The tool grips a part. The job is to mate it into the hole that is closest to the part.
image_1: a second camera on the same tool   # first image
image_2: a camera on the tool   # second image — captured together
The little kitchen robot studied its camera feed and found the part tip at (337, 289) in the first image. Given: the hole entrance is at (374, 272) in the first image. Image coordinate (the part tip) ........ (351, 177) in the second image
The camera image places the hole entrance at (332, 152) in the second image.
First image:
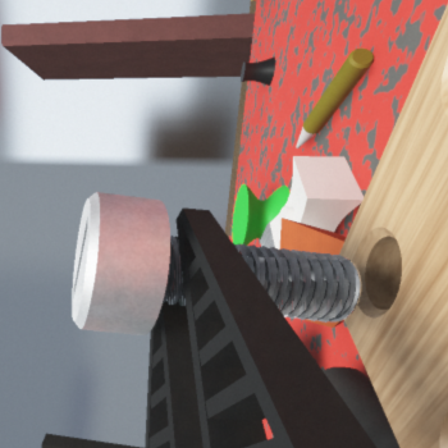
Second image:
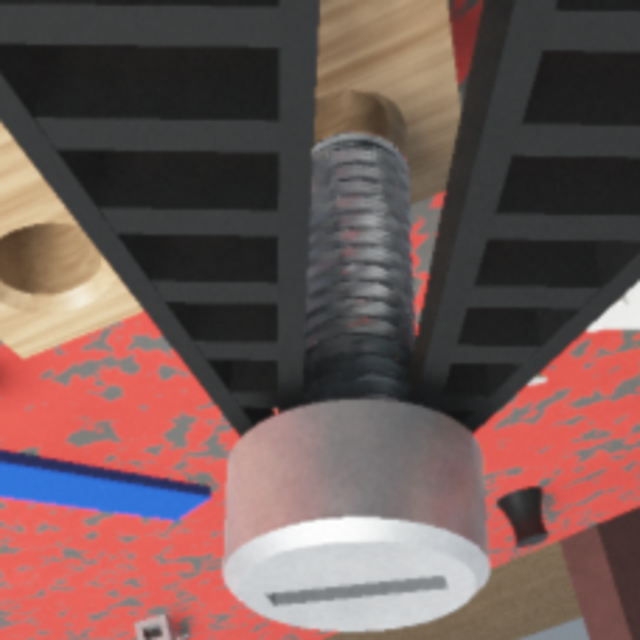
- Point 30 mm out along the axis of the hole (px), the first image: (239, 264)
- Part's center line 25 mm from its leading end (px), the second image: (352, 333)
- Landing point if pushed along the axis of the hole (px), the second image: (335, 122)
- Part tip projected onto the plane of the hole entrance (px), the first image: (380, 292)
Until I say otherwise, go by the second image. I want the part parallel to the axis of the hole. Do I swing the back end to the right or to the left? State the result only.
Right
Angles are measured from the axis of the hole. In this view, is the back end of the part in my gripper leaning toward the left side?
Yes
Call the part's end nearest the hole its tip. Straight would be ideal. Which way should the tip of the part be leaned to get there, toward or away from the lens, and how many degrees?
Toward the lens, 9°
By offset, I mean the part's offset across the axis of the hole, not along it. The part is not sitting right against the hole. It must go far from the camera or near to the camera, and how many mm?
Far from the camera, by 5.1 mm.
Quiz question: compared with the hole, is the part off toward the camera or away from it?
Toward it
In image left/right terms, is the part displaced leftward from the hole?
No
